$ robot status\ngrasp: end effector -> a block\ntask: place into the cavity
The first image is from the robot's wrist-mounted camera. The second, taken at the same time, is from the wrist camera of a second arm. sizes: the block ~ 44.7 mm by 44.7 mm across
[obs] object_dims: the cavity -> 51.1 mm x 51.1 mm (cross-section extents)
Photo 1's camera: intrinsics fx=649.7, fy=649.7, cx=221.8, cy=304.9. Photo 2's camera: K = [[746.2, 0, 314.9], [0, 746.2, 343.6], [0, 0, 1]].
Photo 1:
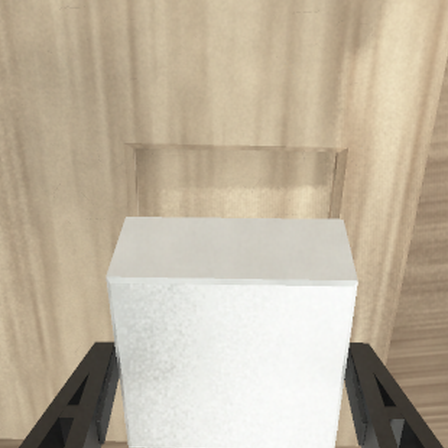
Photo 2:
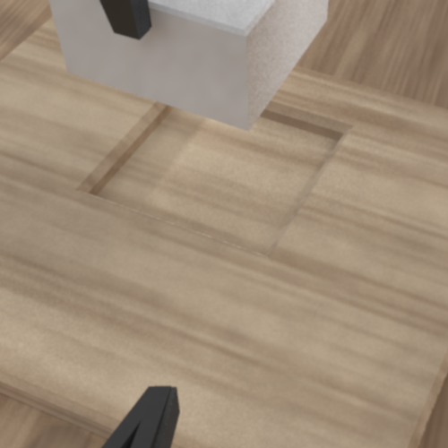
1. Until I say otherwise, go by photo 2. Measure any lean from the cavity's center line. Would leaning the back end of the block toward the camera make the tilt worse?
Yes
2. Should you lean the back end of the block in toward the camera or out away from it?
away
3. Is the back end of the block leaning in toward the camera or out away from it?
toward
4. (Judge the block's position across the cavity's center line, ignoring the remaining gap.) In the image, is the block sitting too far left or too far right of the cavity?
Left
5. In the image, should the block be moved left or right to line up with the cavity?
Right
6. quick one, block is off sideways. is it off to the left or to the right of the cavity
to the left
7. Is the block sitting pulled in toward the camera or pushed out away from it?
Pushed out away from the camera, 1.1 mm.
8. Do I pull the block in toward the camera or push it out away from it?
Pull it in toward the camera, 1.1 mm.
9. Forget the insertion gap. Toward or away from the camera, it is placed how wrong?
Too far away from the camera
